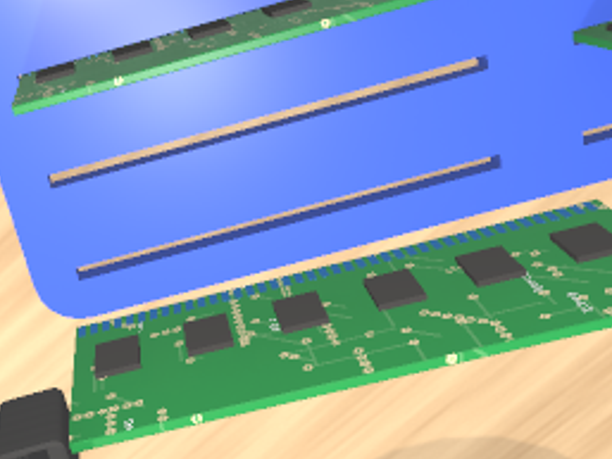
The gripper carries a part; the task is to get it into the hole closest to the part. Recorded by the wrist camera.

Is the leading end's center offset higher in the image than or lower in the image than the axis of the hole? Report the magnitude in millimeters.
Higher, 2.6 mm
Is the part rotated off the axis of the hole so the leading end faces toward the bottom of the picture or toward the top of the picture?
Up
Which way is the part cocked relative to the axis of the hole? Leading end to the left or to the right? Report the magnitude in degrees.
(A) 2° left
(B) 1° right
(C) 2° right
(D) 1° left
C
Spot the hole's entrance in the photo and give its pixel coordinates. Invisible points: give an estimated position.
(286, 218)
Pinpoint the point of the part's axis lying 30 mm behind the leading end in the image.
(377, 356)
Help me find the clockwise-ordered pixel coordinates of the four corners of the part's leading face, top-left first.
(87, 324), (583, 201), (584, 211), (90, 332)
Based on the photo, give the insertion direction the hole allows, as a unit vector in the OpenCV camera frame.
[-0.04, -0.34, 0.94]
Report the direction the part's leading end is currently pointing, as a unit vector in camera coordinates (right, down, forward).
[0.00, -0.39, 0.92]
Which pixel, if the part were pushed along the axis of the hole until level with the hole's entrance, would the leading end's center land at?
(284, 205)
